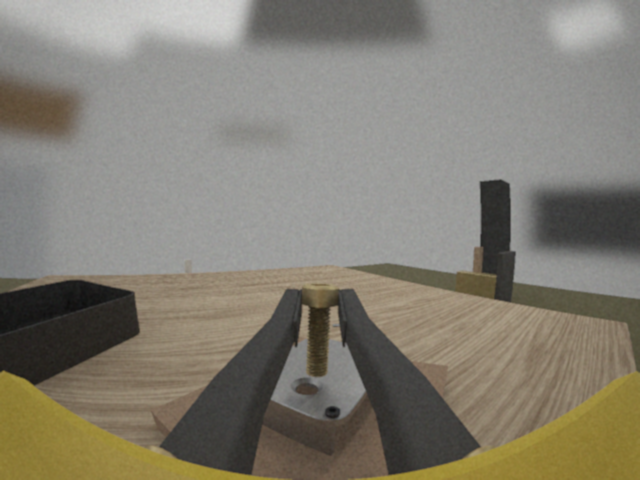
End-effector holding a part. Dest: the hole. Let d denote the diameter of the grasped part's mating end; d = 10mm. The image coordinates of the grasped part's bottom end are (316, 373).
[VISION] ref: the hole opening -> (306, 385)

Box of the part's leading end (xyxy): [306, 368, 327, 377]
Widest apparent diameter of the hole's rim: 24 px
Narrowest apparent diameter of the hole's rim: 13 px
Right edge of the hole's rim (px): (318, 385)
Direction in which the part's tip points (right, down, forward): [-0.04, 1.00, -0.07]
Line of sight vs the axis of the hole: 55°

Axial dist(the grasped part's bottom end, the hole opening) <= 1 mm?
No
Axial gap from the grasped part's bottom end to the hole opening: 6 mm
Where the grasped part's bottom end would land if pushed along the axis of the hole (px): (316, 383)

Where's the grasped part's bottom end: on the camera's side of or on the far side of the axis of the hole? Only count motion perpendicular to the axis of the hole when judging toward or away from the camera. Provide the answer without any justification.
Far side

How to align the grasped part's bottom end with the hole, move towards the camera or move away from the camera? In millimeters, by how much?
2 mm towards

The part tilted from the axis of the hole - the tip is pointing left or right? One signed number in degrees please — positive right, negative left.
-2

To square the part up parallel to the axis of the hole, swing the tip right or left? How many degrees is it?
2° right

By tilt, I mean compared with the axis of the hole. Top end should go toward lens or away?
toward

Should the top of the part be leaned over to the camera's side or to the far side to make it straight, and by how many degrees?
To the camera's side, 6 degrees.

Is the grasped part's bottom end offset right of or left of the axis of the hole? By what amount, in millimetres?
4 mm right

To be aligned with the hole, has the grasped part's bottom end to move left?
Yes
